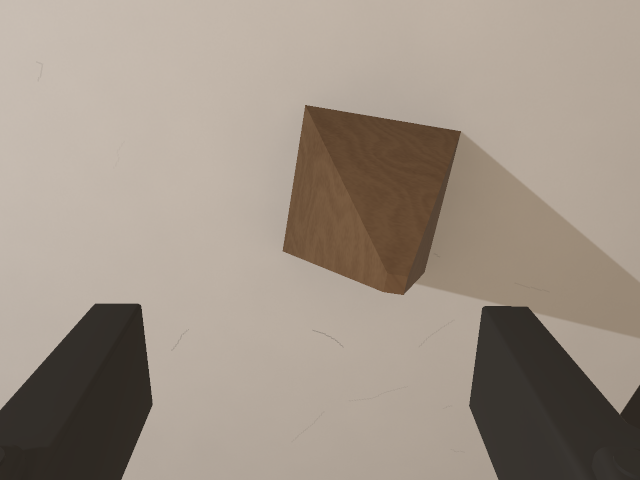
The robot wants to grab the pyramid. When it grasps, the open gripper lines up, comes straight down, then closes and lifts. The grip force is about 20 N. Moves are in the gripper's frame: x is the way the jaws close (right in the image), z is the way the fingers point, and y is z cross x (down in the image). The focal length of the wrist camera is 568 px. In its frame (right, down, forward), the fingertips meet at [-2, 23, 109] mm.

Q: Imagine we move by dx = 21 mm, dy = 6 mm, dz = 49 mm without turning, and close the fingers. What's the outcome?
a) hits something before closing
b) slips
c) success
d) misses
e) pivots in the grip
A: c

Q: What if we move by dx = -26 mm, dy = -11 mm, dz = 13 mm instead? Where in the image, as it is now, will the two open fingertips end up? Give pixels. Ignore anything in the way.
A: [32, 272] and [338, 275]

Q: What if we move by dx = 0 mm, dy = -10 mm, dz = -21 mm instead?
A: [103, 376] and [518, 378]
